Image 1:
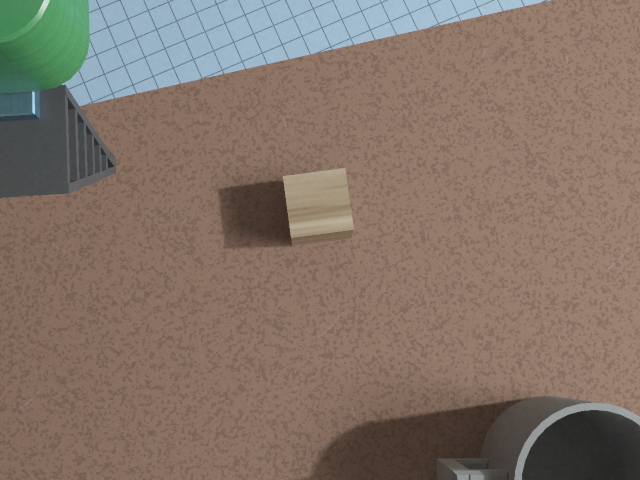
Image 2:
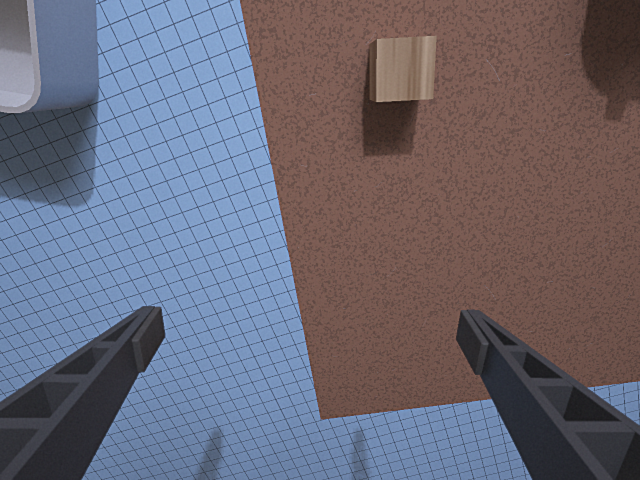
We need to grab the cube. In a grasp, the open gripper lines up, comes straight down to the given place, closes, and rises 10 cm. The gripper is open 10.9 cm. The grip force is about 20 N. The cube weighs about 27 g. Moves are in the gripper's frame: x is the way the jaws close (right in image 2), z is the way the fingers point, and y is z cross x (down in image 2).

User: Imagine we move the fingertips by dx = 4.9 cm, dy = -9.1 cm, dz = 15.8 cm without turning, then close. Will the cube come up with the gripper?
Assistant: Yes

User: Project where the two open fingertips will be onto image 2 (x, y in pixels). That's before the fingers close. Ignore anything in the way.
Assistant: (307, 68) and (472, 72)

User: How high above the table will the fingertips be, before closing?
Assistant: 1.6 cm

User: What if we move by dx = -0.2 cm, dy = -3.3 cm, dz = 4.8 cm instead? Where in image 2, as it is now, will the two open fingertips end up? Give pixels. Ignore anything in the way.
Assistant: (187, 199) and (428, 203)

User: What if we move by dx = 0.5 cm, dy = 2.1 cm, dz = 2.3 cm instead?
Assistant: (200, 331) and (444, 334)
